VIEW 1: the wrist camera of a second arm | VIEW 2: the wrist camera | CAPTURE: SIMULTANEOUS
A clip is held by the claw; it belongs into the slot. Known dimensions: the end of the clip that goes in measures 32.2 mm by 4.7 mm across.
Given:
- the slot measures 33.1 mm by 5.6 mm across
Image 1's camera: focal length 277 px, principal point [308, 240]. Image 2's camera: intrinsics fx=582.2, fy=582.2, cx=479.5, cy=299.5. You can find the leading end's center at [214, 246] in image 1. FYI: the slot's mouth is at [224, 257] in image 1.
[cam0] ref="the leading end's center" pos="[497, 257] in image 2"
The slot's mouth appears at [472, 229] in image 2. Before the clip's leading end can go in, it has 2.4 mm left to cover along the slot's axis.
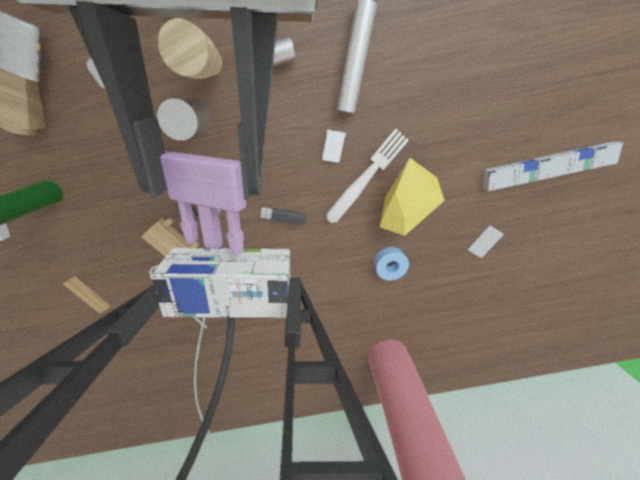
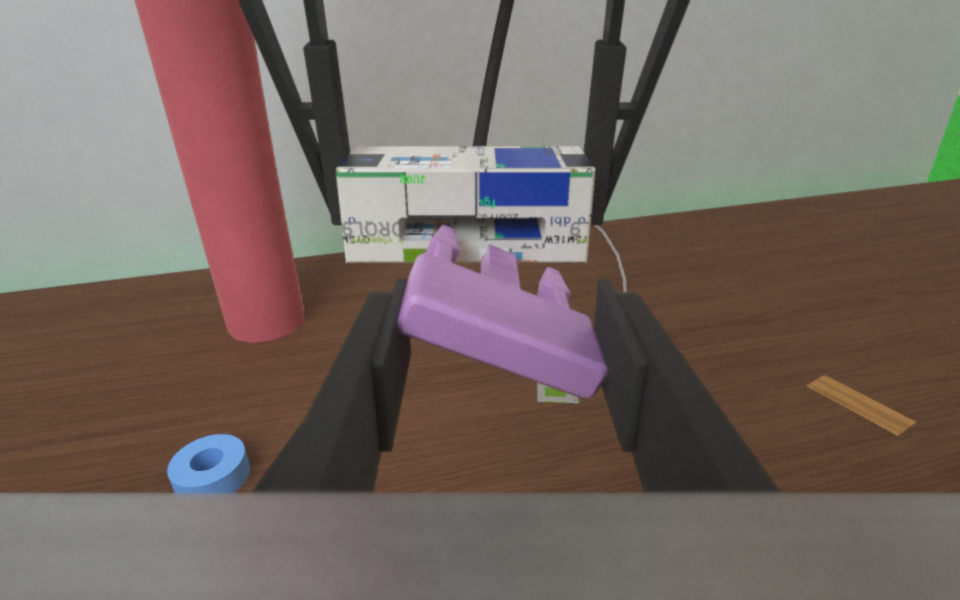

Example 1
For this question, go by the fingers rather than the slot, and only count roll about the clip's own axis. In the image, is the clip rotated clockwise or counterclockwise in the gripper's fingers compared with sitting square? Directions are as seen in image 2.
clockwise

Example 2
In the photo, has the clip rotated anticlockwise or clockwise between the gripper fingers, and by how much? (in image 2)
It has rotated 23° clockwise between the fingers.

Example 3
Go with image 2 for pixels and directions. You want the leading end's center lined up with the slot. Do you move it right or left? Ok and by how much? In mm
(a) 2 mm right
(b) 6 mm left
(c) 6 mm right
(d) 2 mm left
b

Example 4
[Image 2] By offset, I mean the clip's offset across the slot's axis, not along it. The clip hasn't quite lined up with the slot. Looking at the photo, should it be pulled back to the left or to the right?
It should be pulled back to the left.

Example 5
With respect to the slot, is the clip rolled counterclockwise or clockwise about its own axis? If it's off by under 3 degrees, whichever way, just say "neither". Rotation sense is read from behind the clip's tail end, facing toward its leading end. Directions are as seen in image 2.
clockwise

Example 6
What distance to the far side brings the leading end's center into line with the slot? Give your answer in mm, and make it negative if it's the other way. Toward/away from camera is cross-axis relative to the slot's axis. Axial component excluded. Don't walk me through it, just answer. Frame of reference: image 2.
-6
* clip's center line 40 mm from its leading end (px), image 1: [199, 159]
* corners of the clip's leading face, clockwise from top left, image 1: [185, 242], [193, 238], [243, 250], [237, 255]
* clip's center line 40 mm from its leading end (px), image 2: [504, 350]
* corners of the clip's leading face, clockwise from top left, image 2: [442, 224], [560, 271], [550, 288], [434, 242]
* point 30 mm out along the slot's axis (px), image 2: [469, 286]
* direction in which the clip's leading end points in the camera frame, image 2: [0.00, -0.45, 0.89]
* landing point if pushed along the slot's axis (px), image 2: [497, 253]
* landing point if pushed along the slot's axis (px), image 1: [214, 250]
